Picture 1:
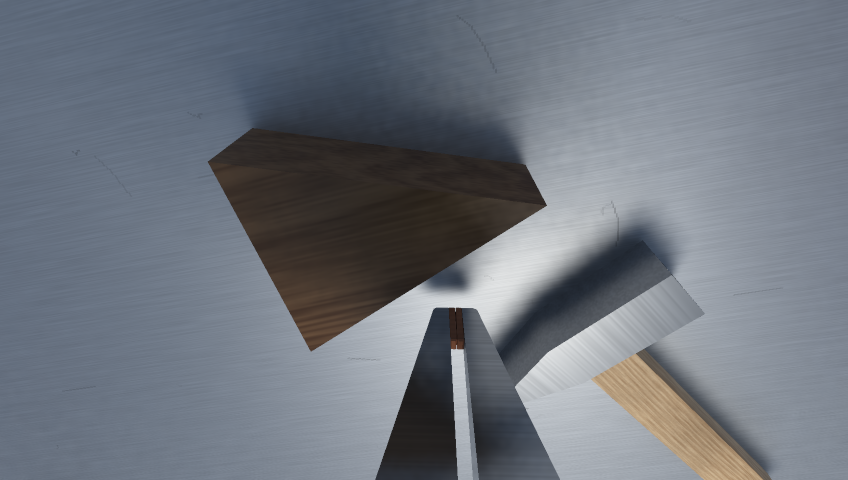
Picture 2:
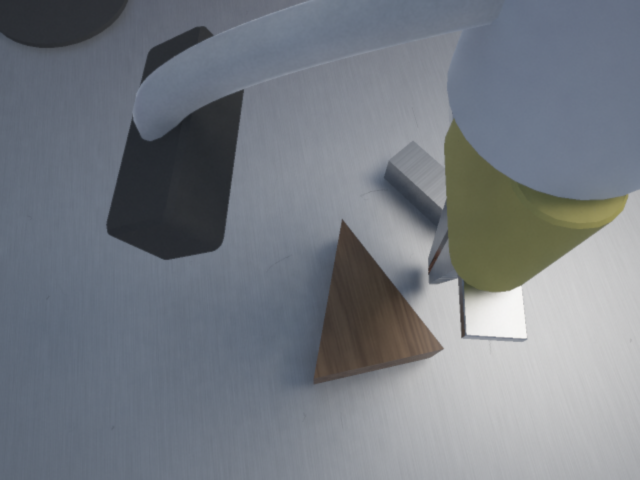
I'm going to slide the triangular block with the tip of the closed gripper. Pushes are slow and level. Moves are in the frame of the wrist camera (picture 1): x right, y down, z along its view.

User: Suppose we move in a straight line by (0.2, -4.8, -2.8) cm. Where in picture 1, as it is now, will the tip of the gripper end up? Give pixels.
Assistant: (469, 169)

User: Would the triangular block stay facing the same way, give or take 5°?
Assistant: No.

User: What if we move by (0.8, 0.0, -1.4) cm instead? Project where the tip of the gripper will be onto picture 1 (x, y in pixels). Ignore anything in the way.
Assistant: (482, 318)

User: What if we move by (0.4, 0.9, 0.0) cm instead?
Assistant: (466, 335)
